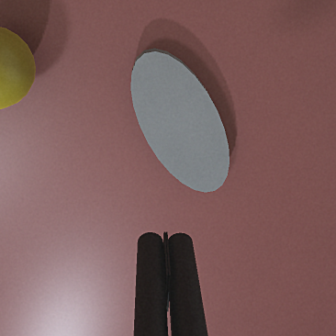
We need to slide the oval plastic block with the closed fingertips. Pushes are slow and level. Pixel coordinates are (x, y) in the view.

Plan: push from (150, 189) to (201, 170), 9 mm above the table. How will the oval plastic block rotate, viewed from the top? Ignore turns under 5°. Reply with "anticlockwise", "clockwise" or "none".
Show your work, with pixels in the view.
In the view, it goes mostly right.
The center of mass is at (181, 123).
The push's line passes below the center of mass.
Pushing right, below the center of mass, turns it counterclockwise.
Answer: anticlockwise
